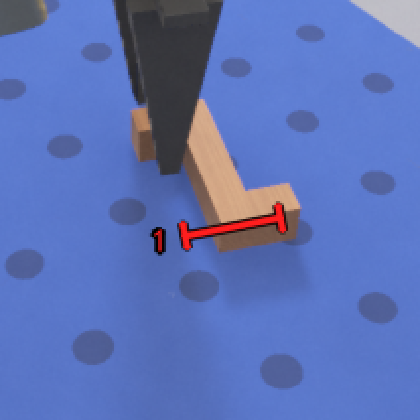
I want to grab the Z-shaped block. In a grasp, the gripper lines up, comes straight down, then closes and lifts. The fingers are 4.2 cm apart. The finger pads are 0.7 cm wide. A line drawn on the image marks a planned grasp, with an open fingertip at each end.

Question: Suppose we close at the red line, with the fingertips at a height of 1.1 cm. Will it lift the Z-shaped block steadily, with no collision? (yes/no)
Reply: no
